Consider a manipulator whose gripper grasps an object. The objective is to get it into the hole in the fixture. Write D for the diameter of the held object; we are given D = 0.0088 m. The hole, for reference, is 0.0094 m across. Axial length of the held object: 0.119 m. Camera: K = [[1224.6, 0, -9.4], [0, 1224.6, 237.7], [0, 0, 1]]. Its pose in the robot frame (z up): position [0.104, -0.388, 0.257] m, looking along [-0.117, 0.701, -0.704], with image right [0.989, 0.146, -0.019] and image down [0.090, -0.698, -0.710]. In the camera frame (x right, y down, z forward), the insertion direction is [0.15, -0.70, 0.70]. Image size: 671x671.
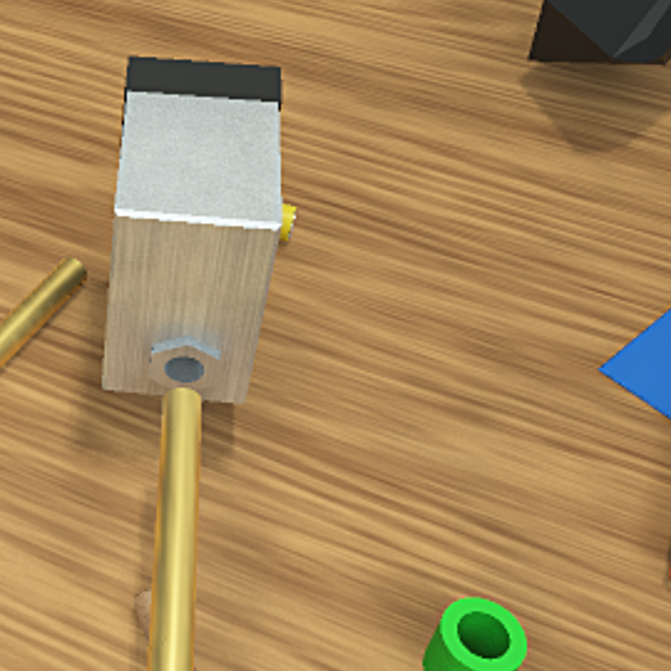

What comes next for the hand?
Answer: It's lined up and straight, so guide it straight in.
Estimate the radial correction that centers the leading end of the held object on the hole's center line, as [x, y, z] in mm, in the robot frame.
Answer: [0.1, 0.0, -0.1]
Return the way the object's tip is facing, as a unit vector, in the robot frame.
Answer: [0.00, 1.00, 0.00]
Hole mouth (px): (184, 369)
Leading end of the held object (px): (182, 400)
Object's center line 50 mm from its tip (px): (173, 598)
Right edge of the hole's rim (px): (204, 371)
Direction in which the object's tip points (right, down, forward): [0.15, -0.70, 0.70]
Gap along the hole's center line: 9 mm
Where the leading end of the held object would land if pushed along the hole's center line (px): (183, 369)
